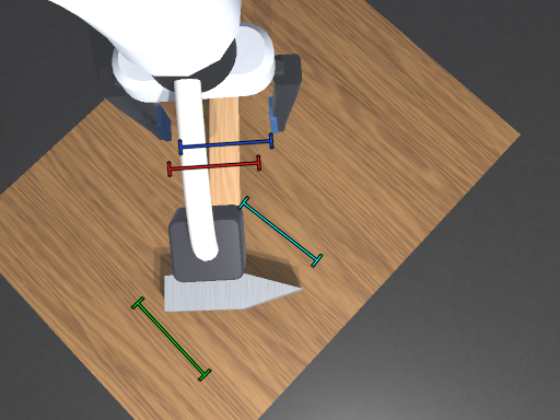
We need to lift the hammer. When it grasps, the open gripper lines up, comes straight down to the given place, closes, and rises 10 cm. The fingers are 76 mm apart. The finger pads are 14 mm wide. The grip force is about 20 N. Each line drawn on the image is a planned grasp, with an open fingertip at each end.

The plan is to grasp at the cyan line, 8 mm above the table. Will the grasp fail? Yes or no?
Yes
